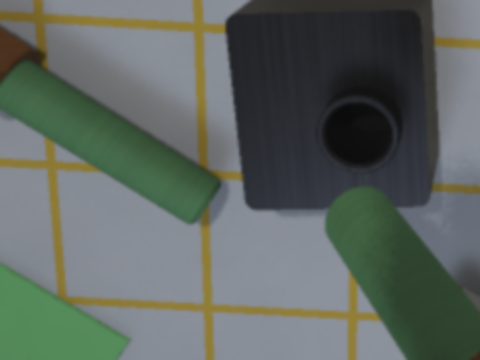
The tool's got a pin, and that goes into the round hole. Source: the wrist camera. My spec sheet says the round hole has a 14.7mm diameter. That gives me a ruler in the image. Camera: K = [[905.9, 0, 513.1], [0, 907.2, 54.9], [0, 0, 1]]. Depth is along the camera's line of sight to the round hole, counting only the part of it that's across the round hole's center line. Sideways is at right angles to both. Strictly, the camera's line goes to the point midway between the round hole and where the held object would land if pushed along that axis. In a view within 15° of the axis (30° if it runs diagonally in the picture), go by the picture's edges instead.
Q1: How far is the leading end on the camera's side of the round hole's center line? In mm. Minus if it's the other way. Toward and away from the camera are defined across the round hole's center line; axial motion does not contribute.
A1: -4.4
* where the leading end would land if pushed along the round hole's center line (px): [376, 162]
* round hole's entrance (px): [357, 135]
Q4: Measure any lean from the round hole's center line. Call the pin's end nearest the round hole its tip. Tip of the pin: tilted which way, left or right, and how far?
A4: 29° to the left
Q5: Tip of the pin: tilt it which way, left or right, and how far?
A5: 29° to the right
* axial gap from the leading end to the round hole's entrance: 27.1 mm
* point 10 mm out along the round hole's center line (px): [349, 152]
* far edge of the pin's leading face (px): [347, 240]
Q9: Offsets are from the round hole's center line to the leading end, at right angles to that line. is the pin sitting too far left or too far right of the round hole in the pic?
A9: too far right
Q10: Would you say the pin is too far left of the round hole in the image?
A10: No
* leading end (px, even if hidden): [356, 215]
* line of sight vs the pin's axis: 35°
